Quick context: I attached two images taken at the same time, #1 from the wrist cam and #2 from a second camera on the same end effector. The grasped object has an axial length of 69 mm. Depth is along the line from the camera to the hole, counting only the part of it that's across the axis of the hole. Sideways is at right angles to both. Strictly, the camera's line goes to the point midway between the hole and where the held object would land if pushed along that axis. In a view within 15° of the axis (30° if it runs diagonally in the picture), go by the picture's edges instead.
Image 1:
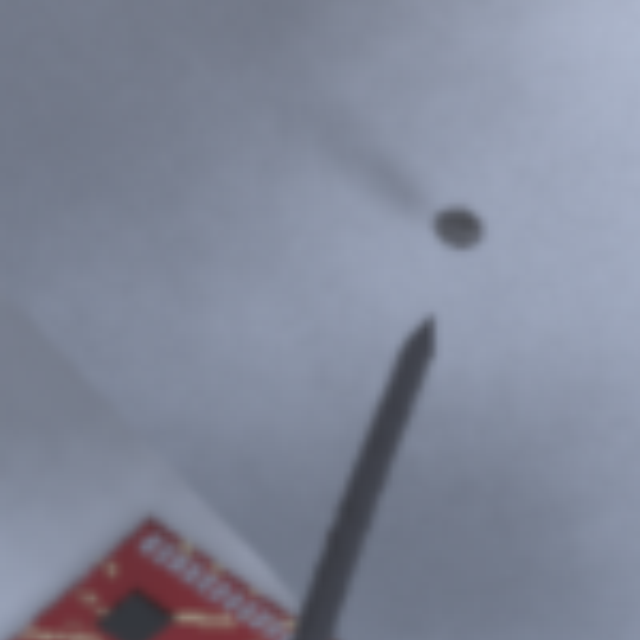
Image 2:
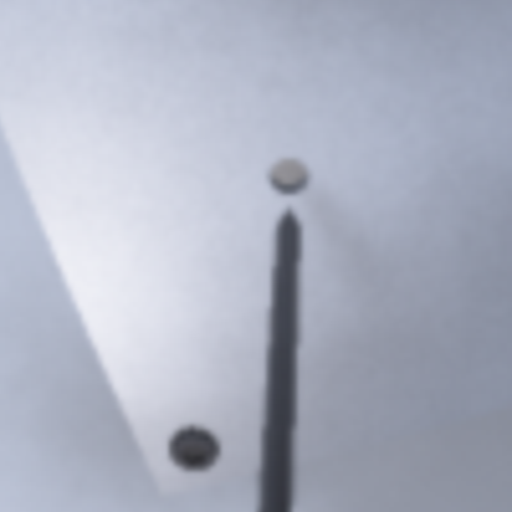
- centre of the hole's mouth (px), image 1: x=458, y=228
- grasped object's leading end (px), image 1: x=431, y=316
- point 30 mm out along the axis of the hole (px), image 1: x=336, y=541
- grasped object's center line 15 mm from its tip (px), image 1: x=373, y=463
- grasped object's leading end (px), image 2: x=289, y=208
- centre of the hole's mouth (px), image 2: x=288, y=176
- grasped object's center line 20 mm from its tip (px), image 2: x=283, y=340
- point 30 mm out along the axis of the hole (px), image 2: x=293, y=348
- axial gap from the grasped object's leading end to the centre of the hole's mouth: 8.5 mm
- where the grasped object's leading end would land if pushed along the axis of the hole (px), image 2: x=288, y=167
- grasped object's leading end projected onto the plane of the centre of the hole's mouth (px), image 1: x=463, y=239
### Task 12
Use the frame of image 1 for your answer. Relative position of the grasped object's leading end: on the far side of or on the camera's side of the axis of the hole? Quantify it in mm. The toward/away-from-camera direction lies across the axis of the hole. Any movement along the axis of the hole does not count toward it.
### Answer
0.8 mm to the far side
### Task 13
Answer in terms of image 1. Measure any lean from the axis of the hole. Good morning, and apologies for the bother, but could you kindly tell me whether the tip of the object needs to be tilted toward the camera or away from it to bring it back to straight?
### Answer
Toward
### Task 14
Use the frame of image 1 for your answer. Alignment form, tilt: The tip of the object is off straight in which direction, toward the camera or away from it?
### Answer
The tip is off straight by 4° away from the camera.
